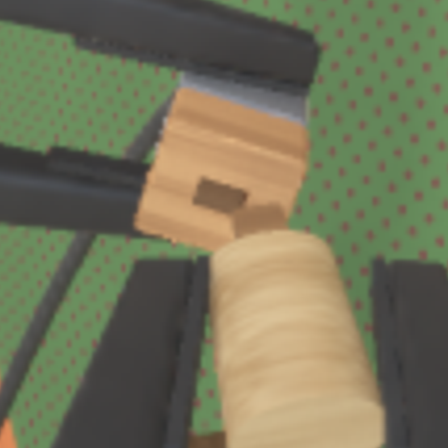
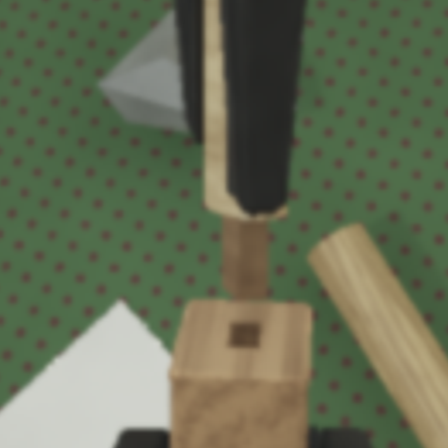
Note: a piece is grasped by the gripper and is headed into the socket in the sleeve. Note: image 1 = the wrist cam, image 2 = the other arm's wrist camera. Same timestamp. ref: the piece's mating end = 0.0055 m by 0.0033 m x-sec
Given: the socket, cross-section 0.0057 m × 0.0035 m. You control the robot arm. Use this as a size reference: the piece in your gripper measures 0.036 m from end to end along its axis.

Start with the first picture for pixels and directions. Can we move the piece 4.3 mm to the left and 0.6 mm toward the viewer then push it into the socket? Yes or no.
No. Swing the piece's back end 9° to the left, pivoting on its tip. Twist it 23° clockwise, as seen from its back end. Then make that move, and push it straight in.
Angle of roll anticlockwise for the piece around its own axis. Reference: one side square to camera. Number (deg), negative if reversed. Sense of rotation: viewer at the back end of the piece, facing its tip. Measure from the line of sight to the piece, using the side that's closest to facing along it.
-7
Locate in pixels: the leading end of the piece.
(257, 218)
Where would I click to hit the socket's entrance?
(220, 197)
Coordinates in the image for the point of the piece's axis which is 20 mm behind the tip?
(282, 325)
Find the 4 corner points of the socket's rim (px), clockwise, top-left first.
(200, 176), (249, 191), (239, 218), (191, 203)
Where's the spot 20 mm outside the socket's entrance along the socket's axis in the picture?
(205, 292)
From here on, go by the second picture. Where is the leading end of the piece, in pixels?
(244, 293)
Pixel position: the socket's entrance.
(244, 334)
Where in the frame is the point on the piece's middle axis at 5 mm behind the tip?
(244, 248)
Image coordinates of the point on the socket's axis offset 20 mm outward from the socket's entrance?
(244, 152)
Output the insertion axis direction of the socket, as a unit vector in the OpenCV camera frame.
[-0.02, 0.91, 0.41]
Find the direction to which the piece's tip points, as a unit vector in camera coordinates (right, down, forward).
[-0.02, 0.97, 0.25]
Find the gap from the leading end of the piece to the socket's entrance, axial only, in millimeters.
2.7
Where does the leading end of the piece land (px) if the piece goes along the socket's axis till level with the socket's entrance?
(244, 315)
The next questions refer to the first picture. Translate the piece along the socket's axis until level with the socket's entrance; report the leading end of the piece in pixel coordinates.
(258, 206)
